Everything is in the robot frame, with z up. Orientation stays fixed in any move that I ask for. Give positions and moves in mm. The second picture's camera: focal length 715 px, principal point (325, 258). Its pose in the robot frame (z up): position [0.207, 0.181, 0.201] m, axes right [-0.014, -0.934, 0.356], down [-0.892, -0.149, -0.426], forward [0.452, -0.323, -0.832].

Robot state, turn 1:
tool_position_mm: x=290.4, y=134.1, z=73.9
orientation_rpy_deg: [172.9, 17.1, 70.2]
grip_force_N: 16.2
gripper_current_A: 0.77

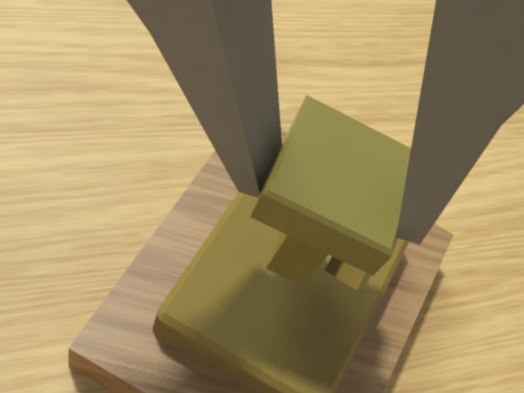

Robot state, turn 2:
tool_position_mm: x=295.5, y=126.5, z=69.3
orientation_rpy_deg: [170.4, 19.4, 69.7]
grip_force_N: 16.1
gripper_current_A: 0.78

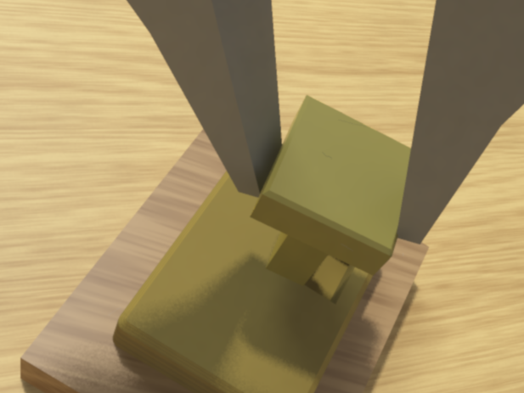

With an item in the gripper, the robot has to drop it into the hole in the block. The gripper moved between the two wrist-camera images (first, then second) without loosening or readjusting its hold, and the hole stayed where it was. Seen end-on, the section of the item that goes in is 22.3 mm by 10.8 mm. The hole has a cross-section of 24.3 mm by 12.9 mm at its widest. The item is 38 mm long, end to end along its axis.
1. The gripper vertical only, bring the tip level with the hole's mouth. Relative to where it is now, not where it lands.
x=0.0, y=0.0, z=-7.6
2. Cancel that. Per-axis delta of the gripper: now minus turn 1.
x=5.1, y=-7.6, z=-4.6
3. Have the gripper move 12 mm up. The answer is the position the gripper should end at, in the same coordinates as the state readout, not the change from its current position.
x=295.5, y=126.5, z=81.3
